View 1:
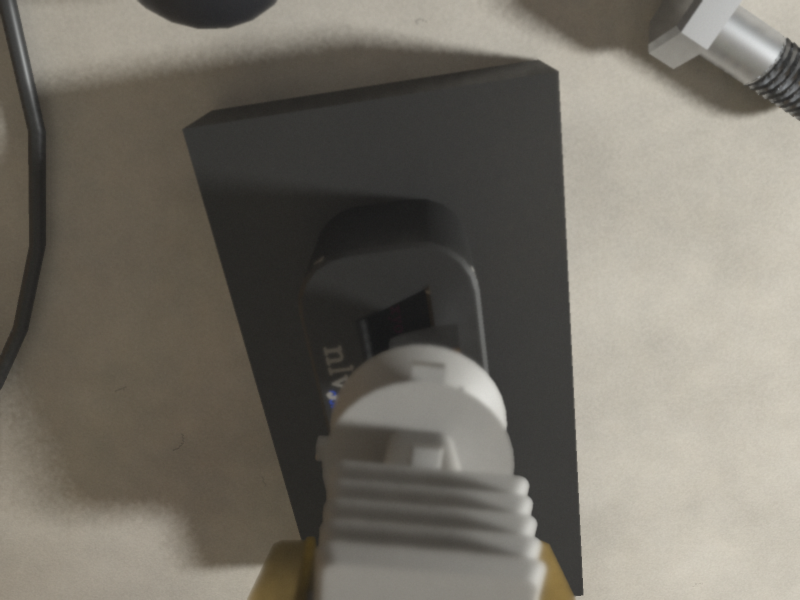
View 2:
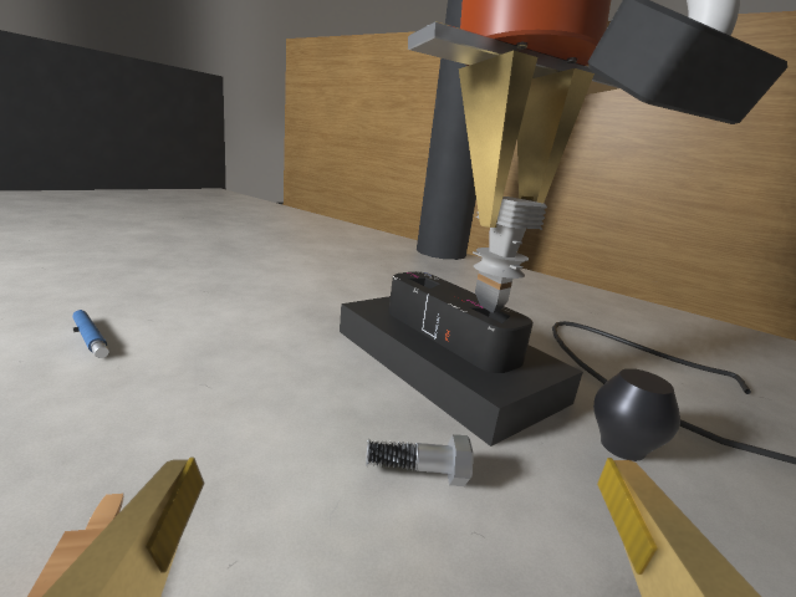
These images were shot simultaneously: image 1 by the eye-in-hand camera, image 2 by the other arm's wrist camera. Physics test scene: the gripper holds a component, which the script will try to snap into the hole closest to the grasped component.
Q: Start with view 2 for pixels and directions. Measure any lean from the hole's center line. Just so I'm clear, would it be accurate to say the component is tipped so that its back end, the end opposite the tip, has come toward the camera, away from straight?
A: No
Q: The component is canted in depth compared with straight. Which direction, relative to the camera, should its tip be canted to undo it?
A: Away from the camera
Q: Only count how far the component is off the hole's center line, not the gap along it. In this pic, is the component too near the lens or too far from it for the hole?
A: Too near
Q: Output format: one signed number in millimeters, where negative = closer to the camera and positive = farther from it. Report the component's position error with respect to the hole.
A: -3.7
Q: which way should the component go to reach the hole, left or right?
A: right
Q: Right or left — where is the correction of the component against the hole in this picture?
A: Right
